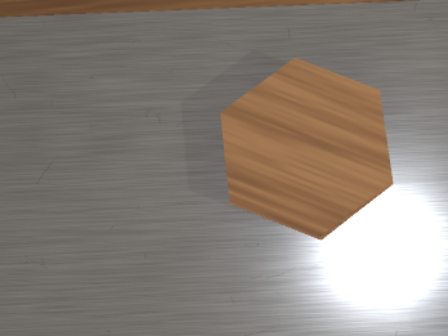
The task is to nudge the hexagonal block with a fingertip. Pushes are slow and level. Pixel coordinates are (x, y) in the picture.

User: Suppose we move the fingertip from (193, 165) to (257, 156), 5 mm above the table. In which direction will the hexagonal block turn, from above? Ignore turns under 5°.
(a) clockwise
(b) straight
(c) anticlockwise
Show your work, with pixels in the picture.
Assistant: In the picture, it goes mostly right.
The center of mass is at (308, 148).
The push's line passes through the center of mass.
Pushing right, through the center of mass, slides it with almost no turn.
Answer: b
